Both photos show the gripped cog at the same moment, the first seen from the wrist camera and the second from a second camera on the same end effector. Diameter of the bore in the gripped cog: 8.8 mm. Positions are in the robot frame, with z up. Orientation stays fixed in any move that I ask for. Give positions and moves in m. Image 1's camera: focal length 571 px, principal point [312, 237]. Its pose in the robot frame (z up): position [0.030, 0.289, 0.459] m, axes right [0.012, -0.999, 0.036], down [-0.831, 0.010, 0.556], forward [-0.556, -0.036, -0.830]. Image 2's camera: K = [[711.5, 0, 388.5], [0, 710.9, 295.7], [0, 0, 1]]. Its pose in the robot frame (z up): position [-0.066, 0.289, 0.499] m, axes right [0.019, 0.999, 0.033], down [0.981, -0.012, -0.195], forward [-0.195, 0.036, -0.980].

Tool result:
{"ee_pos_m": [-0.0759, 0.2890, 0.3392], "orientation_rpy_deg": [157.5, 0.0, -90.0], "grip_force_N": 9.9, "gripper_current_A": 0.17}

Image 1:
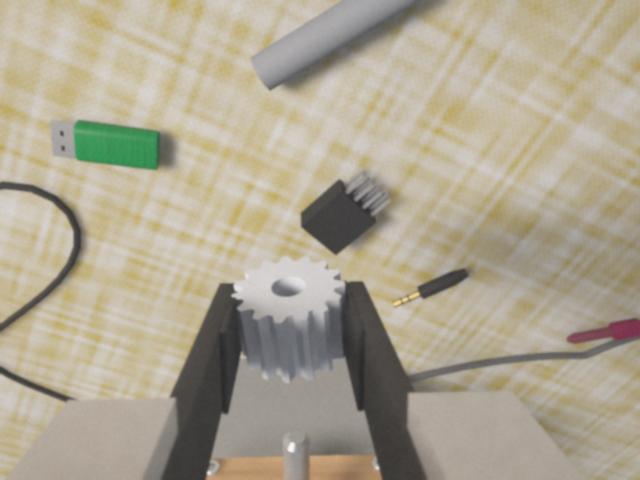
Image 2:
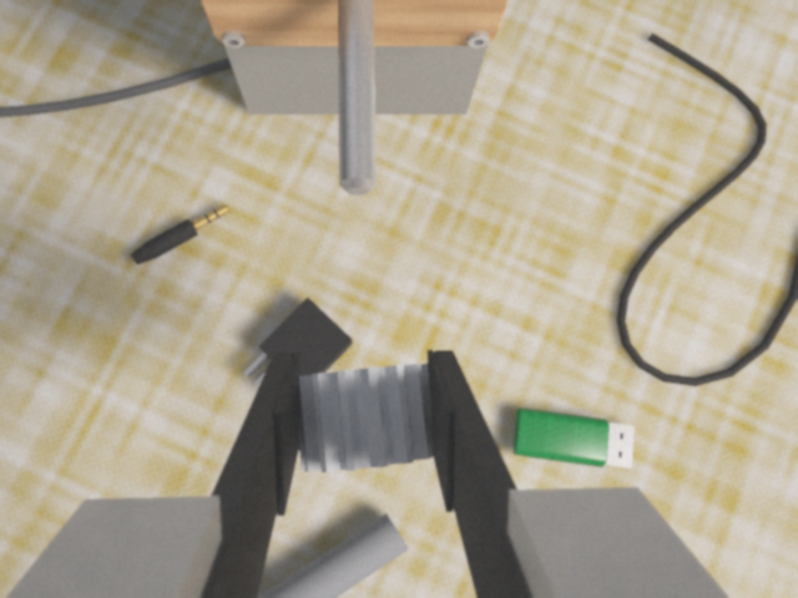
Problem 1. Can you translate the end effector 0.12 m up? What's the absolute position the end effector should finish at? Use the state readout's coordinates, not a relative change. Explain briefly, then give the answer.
Now at [-0.0759, 0.2890, 0.3392]
Move by [0.0000, 0.0000, 0.1200]
x: -0.0759 + 0.0000 = -0.0759
y: 0.2890 + 0.0000 = 0.2890
z: 0.3392 + 0.1200 = 0.4592
Answer: [-0.0759, 0.2890, 0.4592]

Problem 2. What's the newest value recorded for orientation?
[157.5, 0.0, -90.0]

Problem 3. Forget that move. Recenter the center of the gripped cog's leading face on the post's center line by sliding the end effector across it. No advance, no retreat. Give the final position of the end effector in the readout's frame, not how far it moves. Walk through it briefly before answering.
Now at [-0.0759, 0.2890, 0.3392]
Move by [0.0000, -0.0002, -0.0007]
x: -0.0759 + 0.0000 = -0.0759
y: 0.2890 - 0.0002 = 0.2888
z: 0.3392 - 0.0007 = 0.3385
Answer: [-0.0759, 0.2888, 0.3385]
